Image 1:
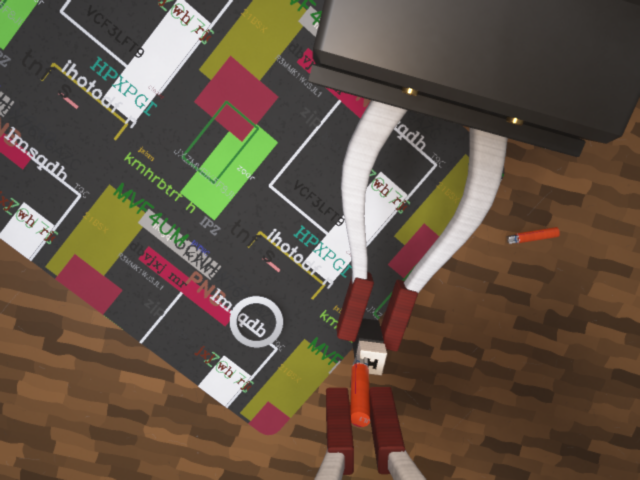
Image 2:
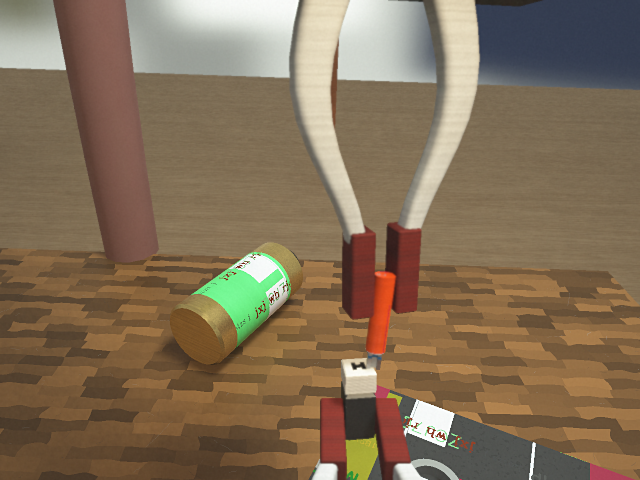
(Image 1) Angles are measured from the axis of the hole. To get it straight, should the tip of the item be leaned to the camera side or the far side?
Lean it 2° to the camera side.

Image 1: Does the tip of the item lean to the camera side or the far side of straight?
It leans to the far side, by 2°.

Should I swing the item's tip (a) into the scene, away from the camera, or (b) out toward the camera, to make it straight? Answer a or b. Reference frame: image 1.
b

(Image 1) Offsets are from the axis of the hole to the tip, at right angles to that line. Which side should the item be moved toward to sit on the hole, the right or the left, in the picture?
right

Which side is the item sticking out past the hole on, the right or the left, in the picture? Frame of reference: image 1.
left

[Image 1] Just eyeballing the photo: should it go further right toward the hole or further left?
It should go further right.

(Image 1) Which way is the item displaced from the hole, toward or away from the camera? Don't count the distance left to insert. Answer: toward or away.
toward

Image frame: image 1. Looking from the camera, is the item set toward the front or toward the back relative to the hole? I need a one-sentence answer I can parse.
It is set toward the front.

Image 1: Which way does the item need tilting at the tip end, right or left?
Left

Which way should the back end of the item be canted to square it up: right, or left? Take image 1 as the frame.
It should be canted right.

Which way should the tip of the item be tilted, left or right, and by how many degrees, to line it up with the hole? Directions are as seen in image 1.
Left, 5 degrees

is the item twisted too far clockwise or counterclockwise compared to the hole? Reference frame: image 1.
clockwise

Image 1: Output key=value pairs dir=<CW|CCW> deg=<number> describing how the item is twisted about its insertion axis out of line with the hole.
dir=CW deg=10

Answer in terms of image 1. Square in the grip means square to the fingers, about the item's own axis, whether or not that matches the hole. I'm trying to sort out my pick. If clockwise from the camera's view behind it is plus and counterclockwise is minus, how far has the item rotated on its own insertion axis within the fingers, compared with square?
20°

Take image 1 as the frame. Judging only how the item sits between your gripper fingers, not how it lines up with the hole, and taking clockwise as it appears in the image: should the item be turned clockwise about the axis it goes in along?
No
